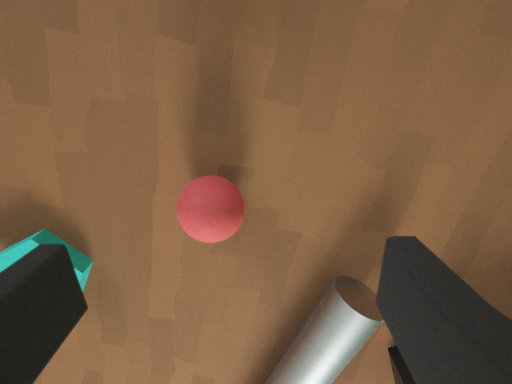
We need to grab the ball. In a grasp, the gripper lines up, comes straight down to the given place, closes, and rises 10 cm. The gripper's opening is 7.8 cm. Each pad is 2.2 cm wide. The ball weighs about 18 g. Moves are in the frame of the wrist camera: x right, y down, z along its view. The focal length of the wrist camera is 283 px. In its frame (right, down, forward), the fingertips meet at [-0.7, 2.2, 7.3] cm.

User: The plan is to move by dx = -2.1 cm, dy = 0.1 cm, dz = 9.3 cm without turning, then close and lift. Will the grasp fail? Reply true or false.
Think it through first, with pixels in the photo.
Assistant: Open fingertips: [141, 232] and [274, 229]
Their height above the table: 2.2 cm
Way in: clear.
The fingers overlap it by 1.6 cm from their tips.
Width at the pads: 3.6 cm
Once gripped, the pads press on it about 20° from head-on.
Weight: about 18 g
Center of mass: [211, 208], 1.0 cm horizontally from the middle of where it's gripped
The pads can hold that.
Answer: false
